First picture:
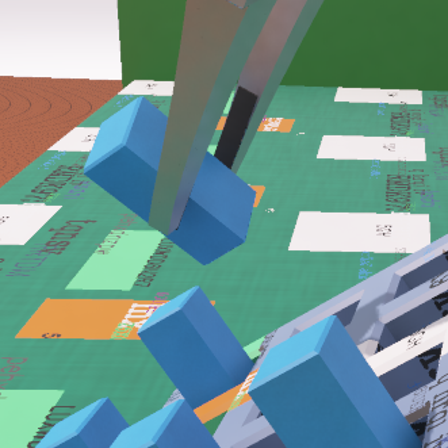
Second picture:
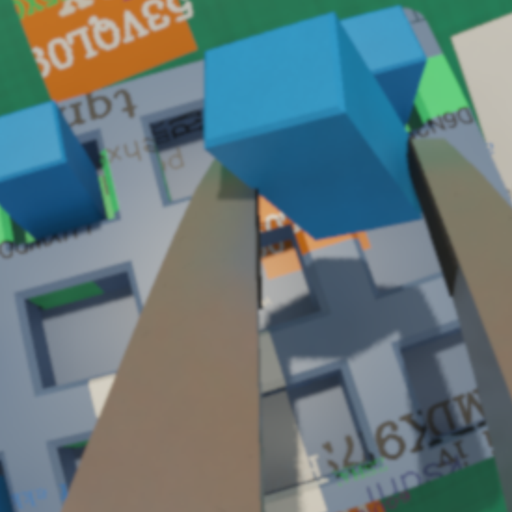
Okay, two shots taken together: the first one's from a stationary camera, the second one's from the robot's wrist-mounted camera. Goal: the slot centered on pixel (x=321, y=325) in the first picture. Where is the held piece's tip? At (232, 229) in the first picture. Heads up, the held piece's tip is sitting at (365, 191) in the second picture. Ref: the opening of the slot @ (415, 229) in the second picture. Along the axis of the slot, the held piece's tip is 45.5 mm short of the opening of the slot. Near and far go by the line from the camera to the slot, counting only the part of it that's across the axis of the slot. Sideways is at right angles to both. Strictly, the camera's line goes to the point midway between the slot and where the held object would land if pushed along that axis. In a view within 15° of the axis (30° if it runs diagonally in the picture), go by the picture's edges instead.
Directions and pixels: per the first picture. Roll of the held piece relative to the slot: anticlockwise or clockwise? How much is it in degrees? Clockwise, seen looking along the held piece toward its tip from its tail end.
Clockwise, 14 degrees
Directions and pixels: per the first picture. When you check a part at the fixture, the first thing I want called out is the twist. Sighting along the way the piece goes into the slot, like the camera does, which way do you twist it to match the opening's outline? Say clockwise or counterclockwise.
counterclockwise
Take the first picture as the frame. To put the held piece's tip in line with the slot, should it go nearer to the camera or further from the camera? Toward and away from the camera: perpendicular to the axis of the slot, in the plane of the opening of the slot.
Further
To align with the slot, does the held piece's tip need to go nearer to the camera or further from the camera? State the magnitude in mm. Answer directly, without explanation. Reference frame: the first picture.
Further, 19.0 mm
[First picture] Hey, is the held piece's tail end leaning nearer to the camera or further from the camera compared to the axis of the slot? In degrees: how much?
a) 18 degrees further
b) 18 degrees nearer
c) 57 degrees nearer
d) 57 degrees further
b
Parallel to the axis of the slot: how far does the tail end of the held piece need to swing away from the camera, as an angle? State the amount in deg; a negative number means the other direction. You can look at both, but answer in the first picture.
18
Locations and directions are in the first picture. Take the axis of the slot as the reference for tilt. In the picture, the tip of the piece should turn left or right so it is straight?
left
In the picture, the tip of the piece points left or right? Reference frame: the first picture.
right
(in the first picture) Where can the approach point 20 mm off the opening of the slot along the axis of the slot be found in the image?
(288, 277)
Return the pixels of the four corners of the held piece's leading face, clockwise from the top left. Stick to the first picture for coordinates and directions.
(220, 218), (255, 196), (245, 242), (208, 264)
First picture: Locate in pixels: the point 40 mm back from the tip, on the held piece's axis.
(132, 149)
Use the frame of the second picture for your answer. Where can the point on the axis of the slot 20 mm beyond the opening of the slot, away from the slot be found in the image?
(429, 203)
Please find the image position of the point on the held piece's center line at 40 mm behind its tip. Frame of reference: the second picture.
(287, 100)
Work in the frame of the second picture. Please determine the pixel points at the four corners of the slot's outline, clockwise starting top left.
(347, 203), (448, 172), (483, 255), (379, 290)
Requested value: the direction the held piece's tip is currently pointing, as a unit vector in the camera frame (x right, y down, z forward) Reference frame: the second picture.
[0.43, 0.40, 0.81]
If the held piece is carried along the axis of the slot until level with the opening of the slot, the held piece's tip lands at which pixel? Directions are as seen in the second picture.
(346, 254)
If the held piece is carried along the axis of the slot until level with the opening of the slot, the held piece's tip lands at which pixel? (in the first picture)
(312, 346)
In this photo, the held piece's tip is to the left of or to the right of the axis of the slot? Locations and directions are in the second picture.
Left
